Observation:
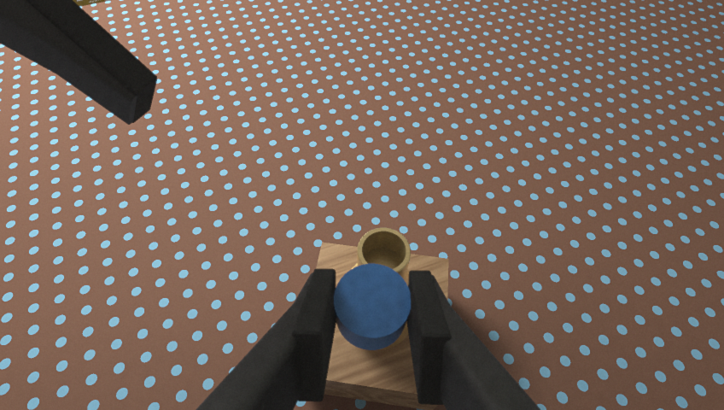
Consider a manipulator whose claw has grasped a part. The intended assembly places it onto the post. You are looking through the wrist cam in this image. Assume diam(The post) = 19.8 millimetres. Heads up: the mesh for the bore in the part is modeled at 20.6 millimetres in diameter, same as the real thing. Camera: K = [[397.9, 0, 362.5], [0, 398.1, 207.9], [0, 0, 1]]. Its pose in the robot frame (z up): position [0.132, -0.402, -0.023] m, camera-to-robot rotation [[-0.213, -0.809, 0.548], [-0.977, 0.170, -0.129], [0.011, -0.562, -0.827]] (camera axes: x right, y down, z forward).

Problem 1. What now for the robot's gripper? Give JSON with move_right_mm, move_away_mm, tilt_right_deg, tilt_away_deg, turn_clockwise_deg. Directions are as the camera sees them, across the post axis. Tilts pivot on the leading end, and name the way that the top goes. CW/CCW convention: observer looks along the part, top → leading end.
{"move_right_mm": 2.3, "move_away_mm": 25.0, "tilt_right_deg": 0, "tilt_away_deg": 0, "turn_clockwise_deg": 0}
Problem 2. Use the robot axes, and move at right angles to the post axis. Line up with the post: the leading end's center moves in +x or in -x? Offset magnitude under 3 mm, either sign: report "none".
+x
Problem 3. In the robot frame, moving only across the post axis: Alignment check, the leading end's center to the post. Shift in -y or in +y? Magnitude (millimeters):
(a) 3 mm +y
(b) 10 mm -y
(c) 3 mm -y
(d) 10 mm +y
b
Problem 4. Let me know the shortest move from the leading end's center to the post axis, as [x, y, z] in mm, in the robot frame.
[22.9, -10.2, 0.0]
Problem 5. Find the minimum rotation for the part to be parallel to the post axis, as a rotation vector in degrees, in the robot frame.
[0, 0, 0]
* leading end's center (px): (370, 314)
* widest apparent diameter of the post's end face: 54 px
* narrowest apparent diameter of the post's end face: 47 px
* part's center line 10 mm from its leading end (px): (372, 303)
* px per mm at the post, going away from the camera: 2.4
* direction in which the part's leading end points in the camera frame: [-0.02, 0.56, 0.83]
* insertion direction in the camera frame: [-0.01, 0.56, 0.83]
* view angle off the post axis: 28.5°
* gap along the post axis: 1 mm
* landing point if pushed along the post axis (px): (370, 315)
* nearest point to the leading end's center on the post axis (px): (384, 248)
